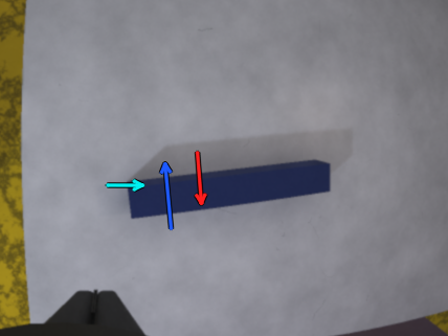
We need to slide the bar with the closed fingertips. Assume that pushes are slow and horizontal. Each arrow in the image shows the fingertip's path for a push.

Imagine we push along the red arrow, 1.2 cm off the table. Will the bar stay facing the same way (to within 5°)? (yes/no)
no
